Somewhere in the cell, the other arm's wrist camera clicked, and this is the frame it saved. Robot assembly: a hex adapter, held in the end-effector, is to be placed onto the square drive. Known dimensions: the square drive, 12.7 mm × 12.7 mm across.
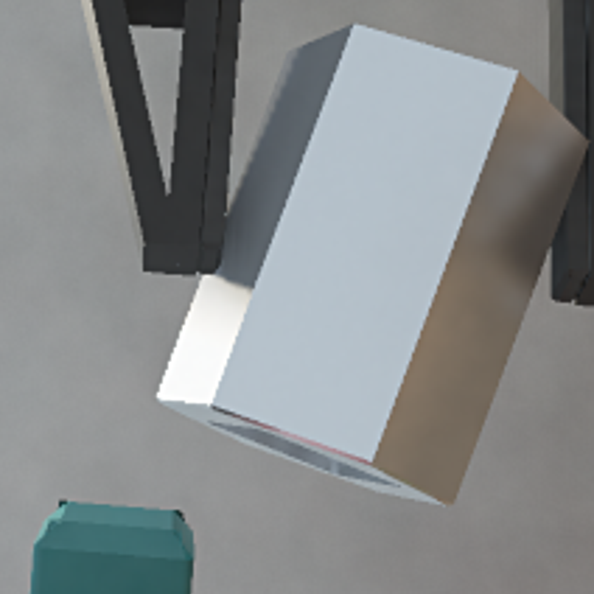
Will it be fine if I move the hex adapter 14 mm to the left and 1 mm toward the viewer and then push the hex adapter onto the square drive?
No. Tilt the hex adapter's back end 16° to the left and 12° toward the viewer, pivoting on its leading end. Twist it 18° clockwise, as seen from its back end. Then make that move, and slide it straight on.
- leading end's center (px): (300, 453)
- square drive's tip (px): (118, 515)
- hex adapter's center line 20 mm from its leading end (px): (386, 224)
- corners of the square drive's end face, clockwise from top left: (59, 499), (182, 509), (182, 532), (49, 521)
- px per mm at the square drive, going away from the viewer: 2.3
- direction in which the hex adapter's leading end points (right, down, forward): [-0.35, 0.93, -0.02]
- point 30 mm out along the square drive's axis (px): (147, 141)
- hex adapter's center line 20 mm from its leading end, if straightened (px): (324, 204)
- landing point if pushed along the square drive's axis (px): (293, 527)
